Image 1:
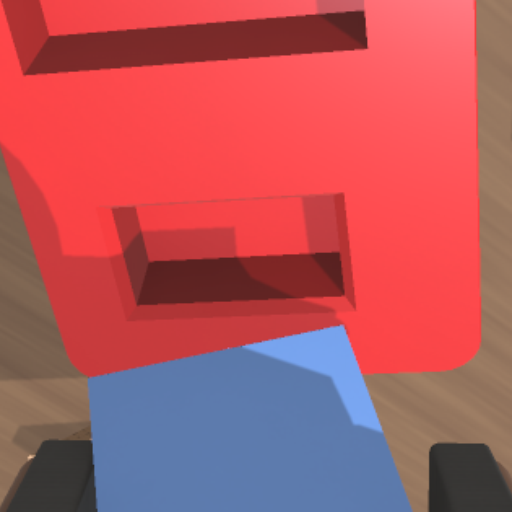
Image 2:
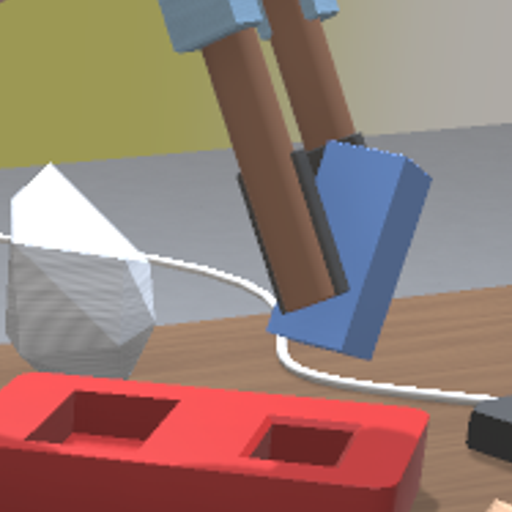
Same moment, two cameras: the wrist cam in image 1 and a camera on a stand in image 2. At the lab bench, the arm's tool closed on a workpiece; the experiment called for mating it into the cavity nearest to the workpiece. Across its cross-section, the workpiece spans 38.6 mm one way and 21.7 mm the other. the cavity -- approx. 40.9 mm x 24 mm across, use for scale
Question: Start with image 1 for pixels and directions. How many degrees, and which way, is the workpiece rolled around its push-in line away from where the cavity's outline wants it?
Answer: 8° clockwise.
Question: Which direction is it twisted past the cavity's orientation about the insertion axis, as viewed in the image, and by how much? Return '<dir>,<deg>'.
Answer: clockwise,8
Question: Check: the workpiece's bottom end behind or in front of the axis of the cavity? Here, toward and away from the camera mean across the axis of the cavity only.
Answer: Behind
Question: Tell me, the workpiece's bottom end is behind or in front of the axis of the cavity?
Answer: Behind
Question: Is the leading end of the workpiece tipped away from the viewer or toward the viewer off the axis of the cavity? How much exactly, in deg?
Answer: Toward, 5 deg
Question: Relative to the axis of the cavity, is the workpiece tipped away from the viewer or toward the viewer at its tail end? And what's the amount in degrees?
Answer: Away, 5 deg
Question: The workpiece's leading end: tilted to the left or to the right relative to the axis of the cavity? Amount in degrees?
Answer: Left, 19 deg
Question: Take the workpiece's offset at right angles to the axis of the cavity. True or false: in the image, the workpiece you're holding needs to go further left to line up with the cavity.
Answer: True
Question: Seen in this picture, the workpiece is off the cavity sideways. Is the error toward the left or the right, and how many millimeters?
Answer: Toward the right, 2.0 mm
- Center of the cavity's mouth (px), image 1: (229, 260)
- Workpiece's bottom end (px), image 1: (220, 392)
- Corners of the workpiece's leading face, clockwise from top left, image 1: (87, 377), (342, 324), (334, 405), (101, 458)
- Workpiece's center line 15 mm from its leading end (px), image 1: (241, 488)
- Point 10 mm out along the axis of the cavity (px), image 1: (222, 300)
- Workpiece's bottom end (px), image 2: (319, 346)
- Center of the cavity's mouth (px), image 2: (301, 440)
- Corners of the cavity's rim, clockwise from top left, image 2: (273, 417), (355, 425), (332, 464), (246, 455)
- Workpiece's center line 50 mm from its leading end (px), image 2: (377, 172)
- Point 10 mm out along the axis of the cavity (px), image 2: (305, 407)
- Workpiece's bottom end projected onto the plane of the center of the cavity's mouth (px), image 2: (308, 439)
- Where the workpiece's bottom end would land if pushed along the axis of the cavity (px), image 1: (238, 266)
